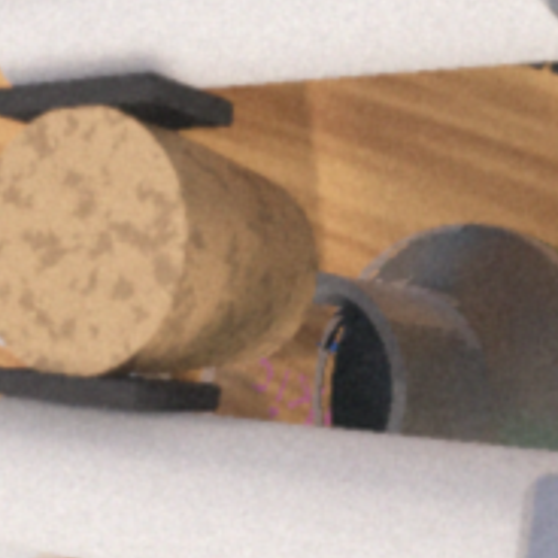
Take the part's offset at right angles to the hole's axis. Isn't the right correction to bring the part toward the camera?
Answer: Yes
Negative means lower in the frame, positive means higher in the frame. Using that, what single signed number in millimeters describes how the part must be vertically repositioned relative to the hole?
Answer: -11 mm
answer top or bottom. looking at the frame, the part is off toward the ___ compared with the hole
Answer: top
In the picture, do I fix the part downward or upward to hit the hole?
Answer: Fix it downward in the picture.
